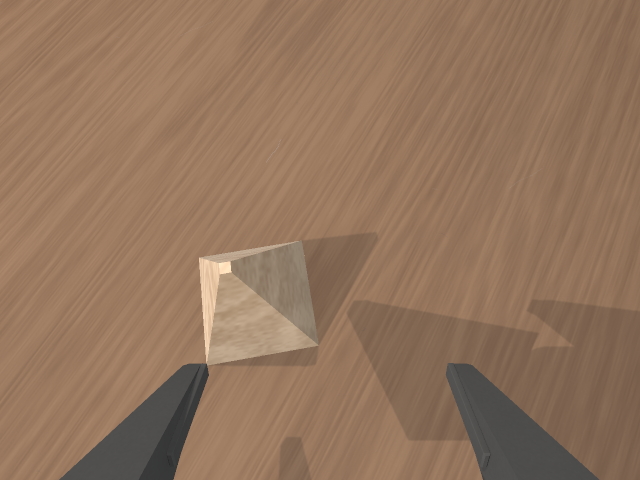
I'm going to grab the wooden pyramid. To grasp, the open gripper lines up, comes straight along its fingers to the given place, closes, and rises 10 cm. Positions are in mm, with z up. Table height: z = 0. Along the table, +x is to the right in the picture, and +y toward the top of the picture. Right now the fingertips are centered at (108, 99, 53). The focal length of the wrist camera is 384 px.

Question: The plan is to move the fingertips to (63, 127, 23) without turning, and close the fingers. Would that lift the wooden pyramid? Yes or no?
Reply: Yes
